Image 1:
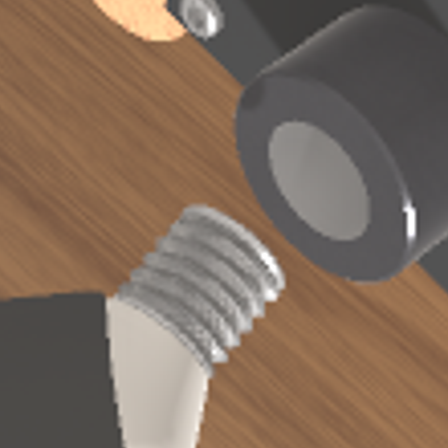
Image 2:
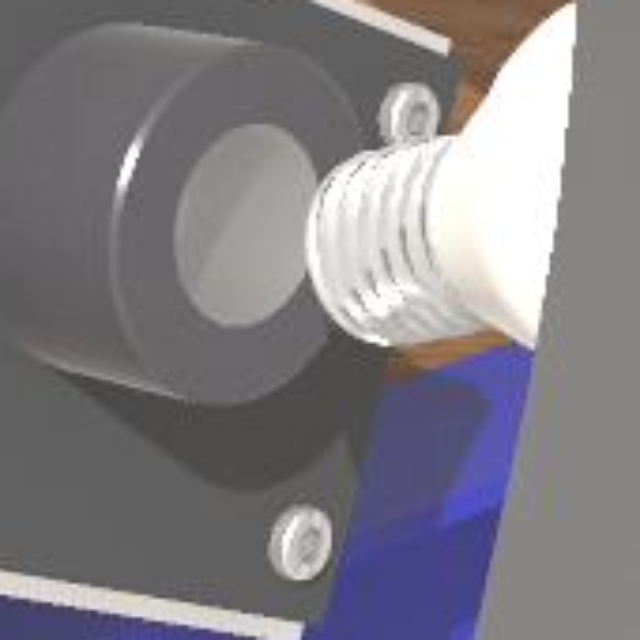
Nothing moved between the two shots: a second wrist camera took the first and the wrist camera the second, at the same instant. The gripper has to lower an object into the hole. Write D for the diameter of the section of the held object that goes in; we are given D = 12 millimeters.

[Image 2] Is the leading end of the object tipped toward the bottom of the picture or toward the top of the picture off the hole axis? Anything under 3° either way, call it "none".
Down

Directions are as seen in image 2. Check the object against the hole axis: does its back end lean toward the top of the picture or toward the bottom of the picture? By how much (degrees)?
14° up

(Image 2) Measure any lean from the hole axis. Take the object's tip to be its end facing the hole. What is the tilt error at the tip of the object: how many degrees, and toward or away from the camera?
10° away from the camera

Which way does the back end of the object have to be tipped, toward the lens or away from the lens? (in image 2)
Away from the lens
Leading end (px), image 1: (236, 246)
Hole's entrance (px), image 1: (318, 181)
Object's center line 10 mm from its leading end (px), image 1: (169, 327)
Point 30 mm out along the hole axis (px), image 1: (83, 353)
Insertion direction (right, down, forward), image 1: [0.74, -0.56, 0.38]
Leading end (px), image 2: (376, 249)
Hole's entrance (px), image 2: (249, 225)
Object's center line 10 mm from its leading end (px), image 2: (485, 228)
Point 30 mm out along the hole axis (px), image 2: (619, 298)
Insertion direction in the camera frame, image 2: [-0.77, -0.06, 0.64]
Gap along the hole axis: 11 mm
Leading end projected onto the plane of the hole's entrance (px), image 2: (245, 223)
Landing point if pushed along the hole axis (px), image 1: (320, 184)

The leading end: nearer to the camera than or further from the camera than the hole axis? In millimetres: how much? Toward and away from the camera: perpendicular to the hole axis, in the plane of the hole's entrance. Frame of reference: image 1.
0 mm

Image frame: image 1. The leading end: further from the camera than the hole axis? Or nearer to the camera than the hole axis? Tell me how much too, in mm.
0 mm
